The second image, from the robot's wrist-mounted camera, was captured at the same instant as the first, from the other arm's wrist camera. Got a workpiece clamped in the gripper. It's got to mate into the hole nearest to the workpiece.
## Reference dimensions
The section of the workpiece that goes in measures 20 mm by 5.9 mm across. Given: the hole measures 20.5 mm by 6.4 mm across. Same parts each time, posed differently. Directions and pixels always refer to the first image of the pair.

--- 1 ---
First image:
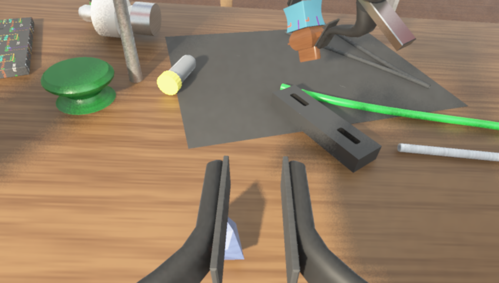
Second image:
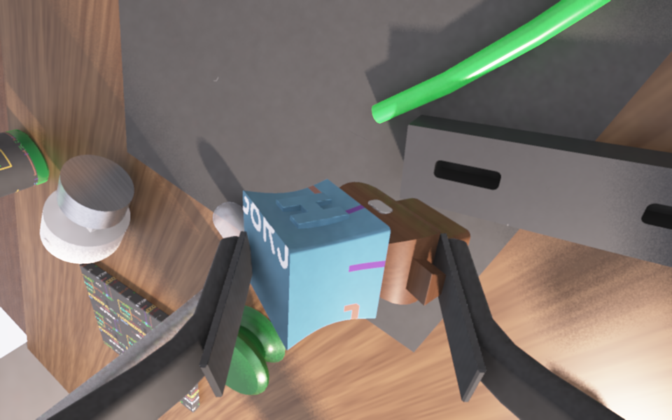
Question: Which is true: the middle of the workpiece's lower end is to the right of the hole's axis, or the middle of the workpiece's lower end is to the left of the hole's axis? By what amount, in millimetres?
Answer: Right, 2 mm
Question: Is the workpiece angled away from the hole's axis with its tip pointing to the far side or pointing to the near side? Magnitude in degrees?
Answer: Near side, 26°
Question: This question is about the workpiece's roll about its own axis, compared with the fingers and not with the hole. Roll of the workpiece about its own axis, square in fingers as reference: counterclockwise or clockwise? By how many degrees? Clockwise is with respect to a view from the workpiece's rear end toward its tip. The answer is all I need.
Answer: Clockwise, 9°
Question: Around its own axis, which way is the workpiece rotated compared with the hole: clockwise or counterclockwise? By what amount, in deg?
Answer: 0°
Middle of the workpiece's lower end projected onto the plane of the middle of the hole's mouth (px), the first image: [302, 99]
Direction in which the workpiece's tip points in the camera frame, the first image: [0.19, 0.96, 0.21]

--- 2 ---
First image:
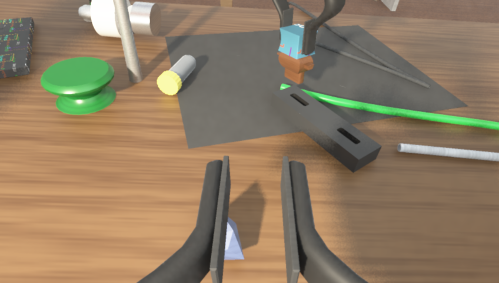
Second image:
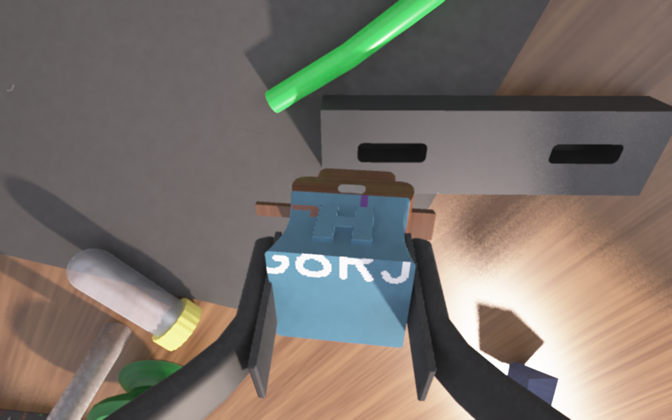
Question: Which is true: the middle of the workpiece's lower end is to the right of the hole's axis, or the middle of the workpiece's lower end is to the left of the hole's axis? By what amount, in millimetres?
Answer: Left, 8 mm
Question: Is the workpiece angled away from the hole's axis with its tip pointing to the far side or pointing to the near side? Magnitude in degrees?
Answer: Near side, 4°
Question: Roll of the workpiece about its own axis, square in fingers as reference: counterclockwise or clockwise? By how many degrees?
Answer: 0°
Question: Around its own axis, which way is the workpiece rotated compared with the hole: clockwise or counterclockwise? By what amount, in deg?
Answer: 0°
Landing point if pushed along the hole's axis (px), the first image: [291, 93]
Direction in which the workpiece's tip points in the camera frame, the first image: [-0.01, 0.80, 0.60]

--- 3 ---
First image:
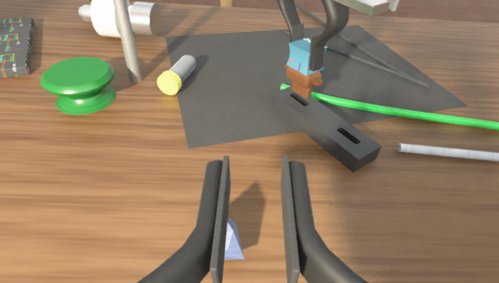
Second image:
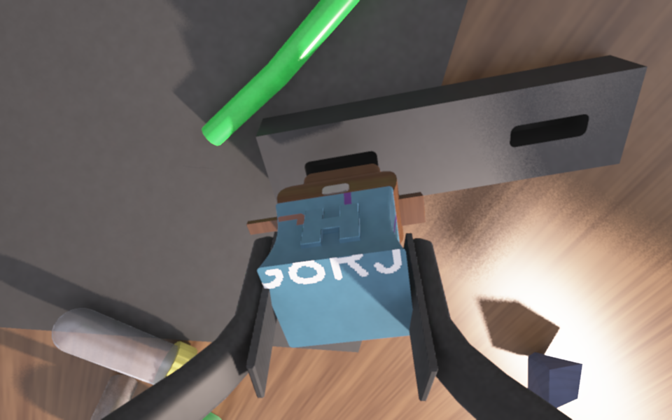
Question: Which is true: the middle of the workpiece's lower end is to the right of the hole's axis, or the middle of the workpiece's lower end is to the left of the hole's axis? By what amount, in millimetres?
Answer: 0 mm
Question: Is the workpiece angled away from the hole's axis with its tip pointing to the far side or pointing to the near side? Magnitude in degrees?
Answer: Near side, 2°
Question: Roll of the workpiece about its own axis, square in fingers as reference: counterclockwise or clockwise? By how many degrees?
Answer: Counterclockwise, 11°
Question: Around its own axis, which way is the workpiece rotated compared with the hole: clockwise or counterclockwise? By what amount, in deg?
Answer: Counterclockwise, 1°
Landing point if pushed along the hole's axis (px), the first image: [299, 99]
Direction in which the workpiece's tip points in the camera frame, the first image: [-0.03, 0.78, 0.63]

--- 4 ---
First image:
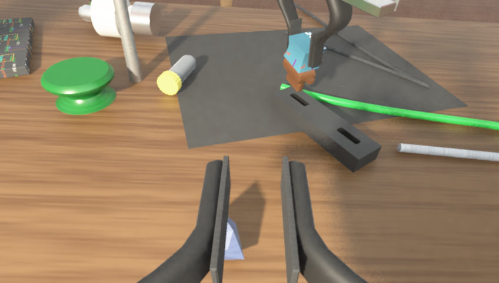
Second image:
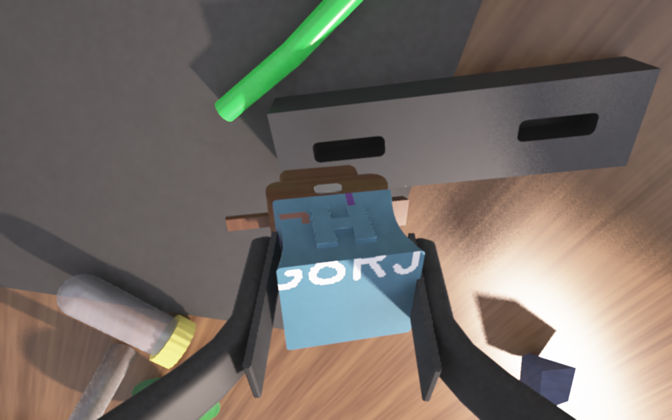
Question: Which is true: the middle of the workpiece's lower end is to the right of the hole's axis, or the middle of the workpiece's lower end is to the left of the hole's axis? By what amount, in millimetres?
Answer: Left, 7 mm
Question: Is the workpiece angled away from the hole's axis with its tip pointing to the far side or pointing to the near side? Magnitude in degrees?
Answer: Far side, 9°
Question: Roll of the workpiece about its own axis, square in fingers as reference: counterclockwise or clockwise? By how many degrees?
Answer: 0°
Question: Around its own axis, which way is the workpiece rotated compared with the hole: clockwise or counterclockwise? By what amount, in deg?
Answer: Clockwise, 7°
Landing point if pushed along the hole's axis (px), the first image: [291, 95]
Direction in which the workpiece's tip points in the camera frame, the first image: [-0.13, 0.61, 0.78]

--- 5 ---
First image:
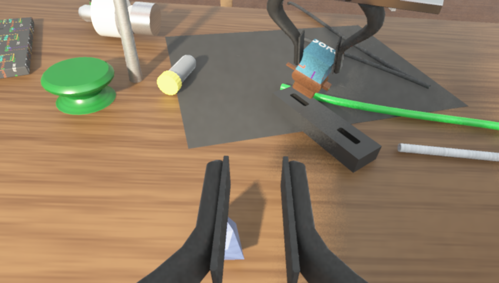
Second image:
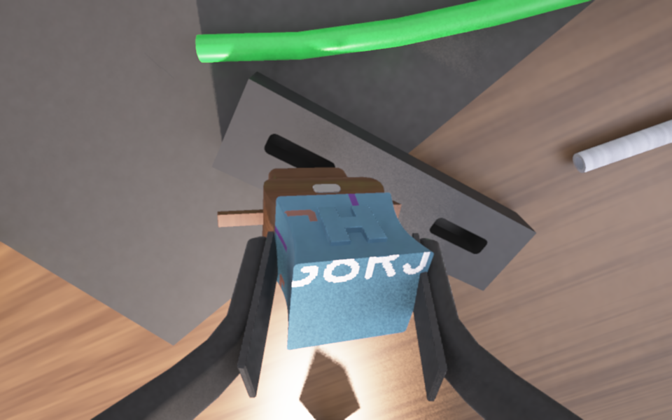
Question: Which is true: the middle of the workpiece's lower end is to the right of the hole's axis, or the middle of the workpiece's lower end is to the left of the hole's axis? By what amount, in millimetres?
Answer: Right, 2 mm
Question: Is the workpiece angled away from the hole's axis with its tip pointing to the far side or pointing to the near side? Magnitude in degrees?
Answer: Far side, 11°
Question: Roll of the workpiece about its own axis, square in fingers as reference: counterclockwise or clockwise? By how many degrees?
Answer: Clockwise, 8°
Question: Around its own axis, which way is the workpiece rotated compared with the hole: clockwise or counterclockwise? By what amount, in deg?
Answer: Counterclockwise, 22°
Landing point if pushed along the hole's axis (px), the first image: [300, 101]
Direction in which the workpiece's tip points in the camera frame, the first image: [-0.21, 0.57, 0.80]

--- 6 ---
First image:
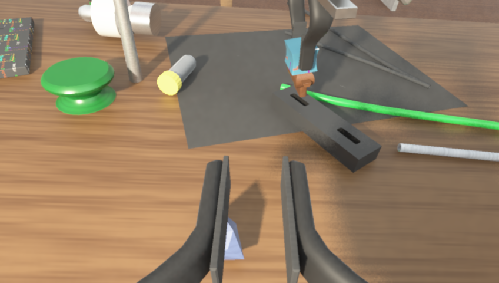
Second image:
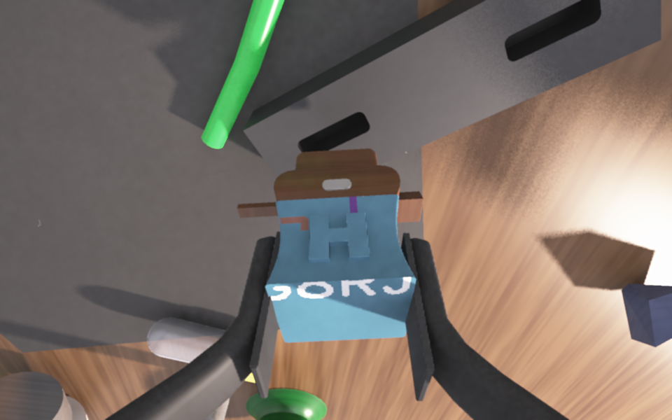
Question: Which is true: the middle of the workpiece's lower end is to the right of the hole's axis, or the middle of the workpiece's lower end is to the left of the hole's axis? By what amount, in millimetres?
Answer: Left, 1 mm
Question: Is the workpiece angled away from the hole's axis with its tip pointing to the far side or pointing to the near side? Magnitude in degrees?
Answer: Far side, 5°
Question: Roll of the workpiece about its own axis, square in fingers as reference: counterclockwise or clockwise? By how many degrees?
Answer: Counterclockwise, 3°
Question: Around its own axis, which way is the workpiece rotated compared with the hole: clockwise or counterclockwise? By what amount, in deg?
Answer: Clockwise, 25°
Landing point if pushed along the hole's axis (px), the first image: [297, 100]
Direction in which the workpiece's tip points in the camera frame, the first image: [0.09, 0.71, 0.70]
